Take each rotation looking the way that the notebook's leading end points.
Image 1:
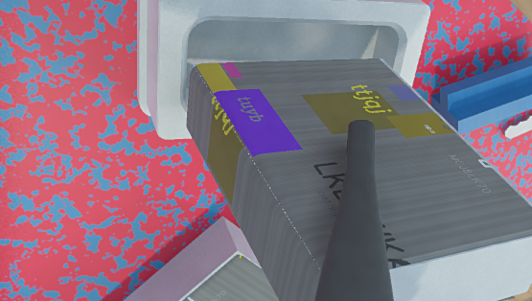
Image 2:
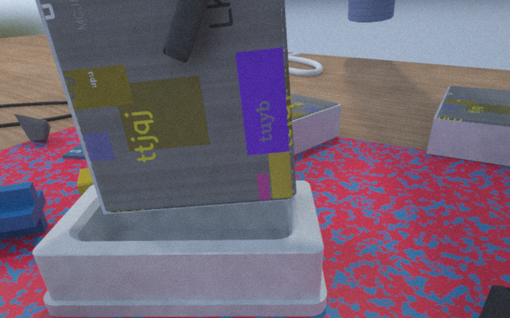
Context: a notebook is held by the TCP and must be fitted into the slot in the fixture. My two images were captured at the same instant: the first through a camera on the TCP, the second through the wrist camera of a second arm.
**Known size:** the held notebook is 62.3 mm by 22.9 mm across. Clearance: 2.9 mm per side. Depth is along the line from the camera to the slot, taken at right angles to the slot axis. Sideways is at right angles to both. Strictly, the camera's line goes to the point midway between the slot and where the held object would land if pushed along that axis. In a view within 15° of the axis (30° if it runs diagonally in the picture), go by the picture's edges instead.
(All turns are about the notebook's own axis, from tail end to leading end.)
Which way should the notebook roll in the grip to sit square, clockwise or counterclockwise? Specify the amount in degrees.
Counterclockwise, 15.6 degrees
